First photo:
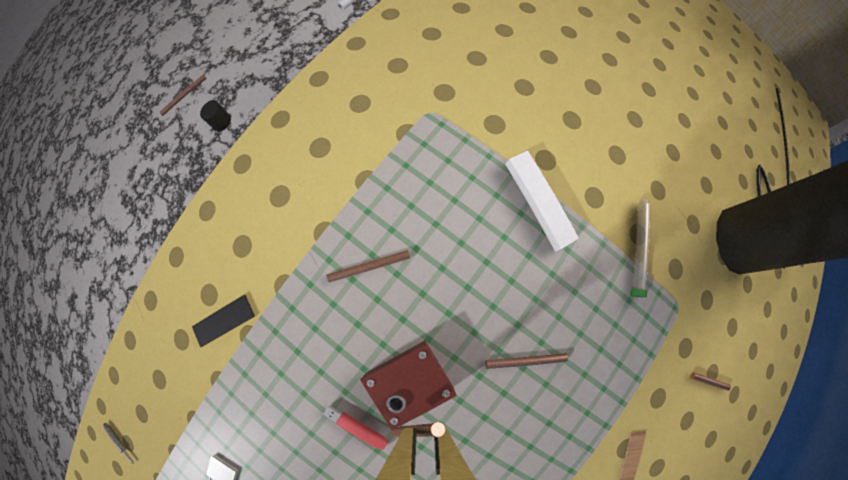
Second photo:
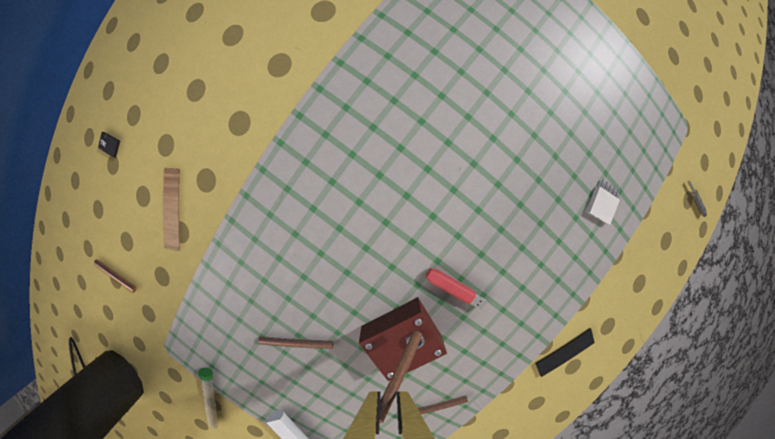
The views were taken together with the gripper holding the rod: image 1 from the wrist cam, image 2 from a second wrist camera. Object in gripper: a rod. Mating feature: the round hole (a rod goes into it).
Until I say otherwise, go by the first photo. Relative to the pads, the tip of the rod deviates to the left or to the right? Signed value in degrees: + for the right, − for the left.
-22
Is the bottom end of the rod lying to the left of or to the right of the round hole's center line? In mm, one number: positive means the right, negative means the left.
4.1
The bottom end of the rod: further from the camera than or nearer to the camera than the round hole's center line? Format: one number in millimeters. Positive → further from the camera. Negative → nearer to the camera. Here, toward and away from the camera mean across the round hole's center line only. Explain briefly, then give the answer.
The first photo: tip at (395, 431), round hole at (395, 404)
The second photo: tip at (417, 334), round hole at (415, 342)
Let g be the gap along the axis, d the offset away from the first photo's camera, and s the offset to the right in the first photo
s ≈ 4.1 mm
In the first photo it looks 17.5 mm out along the axis: 0.3 g + 0.95 d - 0.03 s = 17.5
In the second photo it looks -4.9 mm out along the axis: 0.54 g - 0.77 d - 0.32 s = -4.9
Solving: g = 13.7 mm, d = 14.2 mm
Final answer: 14.2
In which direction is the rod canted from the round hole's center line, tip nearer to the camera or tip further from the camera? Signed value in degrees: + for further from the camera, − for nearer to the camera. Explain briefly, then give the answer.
Tip at (395, 431)
50 mm back along its center line: (425, 430)
If it were straight, that would be at (387, 465)
The difference has a component of 37.0 px nearer to the camera
At about 1.72 px/mm, that's 37.0 / 1.72 = 21.5 mm
Its rear end leans asin(21.5 / 50) = 25° that way, so its tip points further from the camera
Final answer: 25
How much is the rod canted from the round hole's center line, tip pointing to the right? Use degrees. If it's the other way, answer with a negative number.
-17
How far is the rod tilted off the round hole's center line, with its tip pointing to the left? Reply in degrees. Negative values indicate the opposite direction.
17
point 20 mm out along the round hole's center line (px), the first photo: (393, 413)
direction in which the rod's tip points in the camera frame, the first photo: [-0.38, 0.50, 0.78]
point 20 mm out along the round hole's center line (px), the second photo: (418, 358)
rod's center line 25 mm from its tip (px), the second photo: (403, 364)
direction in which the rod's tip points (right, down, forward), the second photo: [0.38, -0.50, 0.78]
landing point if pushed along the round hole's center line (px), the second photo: (415, 324)
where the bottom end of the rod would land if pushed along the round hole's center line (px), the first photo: (397, 424)
